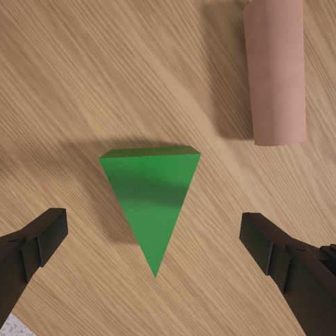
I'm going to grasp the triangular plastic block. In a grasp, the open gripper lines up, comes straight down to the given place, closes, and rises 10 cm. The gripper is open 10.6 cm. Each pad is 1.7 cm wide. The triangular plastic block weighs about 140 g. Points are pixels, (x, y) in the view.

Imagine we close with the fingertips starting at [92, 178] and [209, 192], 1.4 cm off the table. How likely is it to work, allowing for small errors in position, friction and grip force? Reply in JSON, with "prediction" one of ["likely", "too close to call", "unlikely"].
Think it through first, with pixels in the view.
Way in: clear.
The fingers overlap it by 2.6 cm from their tips.
Width at the pads: 5.8 cm
Once gripped, the pads press on it about 20° from head-on.
Weight: about 140 g
Center of mass: [151, 191], 0.4 cm horizontally from the middle of where it's gripped
The pads can hold that.
Answer: {"prediction": "likely"}
